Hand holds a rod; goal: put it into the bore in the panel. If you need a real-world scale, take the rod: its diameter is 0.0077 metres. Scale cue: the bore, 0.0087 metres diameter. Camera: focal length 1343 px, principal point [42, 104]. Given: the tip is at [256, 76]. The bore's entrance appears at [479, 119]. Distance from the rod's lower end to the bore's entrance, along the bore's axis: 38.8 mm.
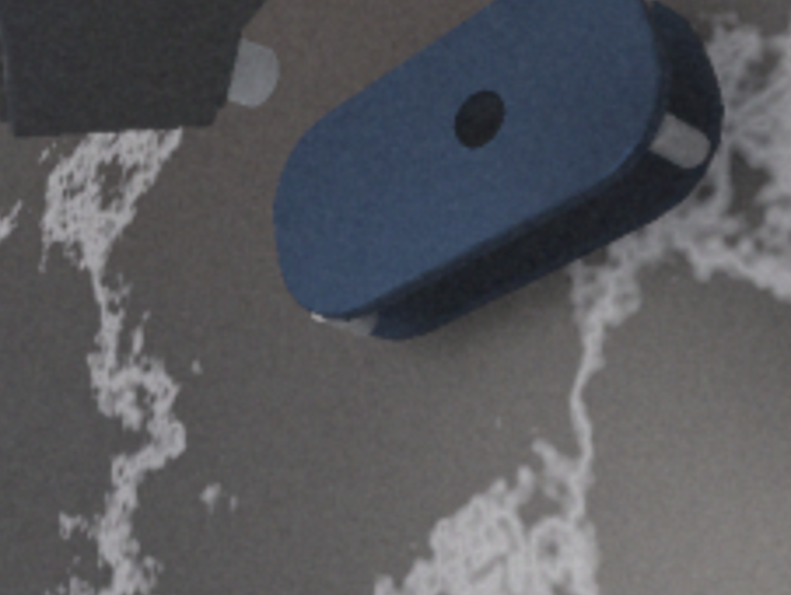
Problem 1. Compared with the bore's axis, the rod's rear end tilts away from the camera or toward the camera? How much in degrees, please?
Toward, 4.8 deg
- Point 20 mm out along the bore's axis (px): [381, 69]
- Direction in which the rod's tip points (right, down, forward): [0.80, 0.24, 0.55]
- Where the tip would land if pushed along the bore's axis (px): [459, 172]
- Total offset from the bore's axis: 8 mm
